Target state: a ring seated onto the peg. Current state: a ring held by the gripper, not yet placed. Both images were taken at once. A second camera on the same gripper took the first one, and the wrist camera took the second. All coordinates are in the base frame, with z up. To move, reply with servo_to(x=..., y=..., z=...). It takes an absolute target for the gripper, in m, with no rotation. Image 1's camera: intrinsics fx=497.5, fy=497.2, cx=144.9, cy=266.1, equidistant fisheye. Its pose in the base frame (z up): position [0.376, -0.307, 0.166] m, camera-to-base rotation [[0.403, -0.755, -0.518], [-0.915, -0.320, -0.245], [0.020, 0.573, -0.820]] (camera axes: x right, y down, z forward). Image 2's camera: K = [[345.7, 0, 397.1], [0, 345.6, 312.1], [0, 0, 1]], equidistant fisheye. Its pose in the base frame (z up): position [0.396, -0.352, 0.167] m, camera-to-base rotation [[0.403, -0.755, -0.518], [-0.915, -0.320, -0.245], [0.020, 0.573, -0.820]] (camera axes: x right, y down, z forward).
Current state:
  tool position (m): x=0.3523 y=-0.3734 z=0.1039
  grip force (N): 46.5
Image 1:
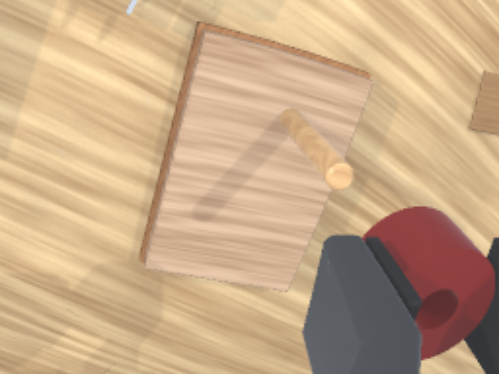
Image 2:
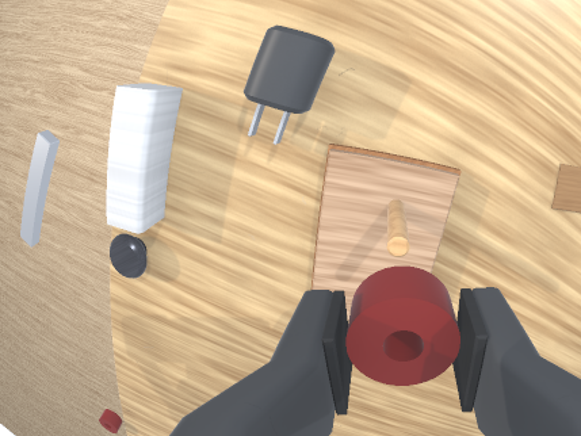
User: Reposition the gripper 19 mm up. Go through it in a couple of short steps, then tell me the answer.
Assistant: Now at x=0.3523 y=-0.3734 z=0.1039
Move by x=0.0000 y=0.0000 z=0.0190
x: 0.3523 + 0.0000 = 0.3523
y: -0.3734 + 0.0000 = -0.3734
z: 0.1039 + 0.0190 = 0.1229
Answer: servo_to(x=0.3523, y=-0.3734, z=0.1229)
